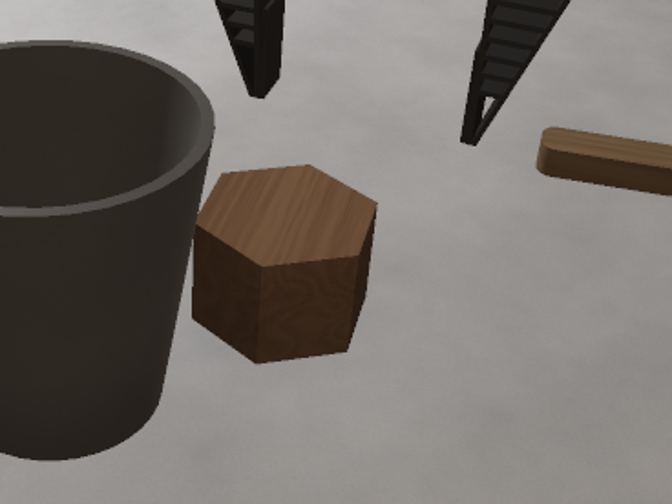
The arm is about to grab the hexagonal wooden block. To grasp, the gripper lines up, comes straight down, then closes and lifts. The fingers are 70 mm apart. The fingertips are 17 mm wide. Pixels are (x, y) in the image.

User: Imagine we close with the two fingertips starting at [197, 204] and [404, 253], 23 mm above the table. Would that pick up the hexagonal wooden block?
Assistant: Yes.
